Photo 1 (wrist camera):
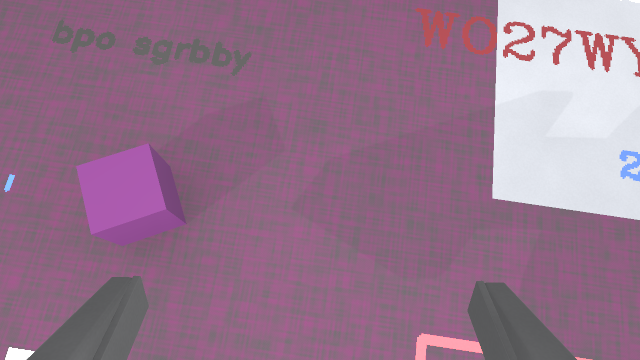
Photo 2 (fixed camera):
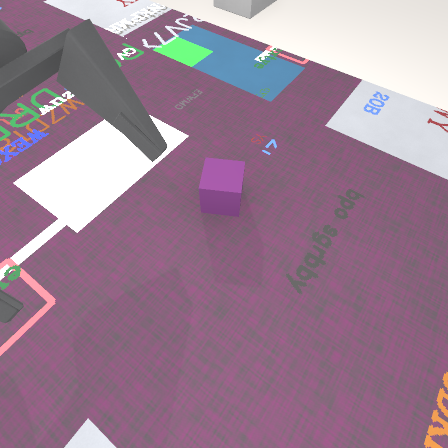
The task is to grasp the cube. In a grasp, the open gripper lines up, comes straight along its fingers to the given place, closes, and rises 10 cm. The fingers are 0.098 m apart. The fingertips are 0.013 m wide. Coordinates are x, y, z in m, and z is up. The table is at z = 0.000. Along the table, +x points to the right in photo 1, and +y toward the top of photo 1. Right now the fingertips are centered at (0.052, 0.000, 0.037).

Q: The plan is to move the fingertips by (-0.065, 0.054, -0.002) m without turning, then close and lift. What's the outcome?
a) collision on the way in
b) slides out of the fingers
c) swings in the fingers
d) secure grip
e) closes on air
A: e

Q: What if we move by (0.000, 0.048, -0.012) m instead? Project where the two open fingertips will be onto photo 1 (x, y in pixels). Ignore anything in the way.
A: (173, 154) and (445, 159)
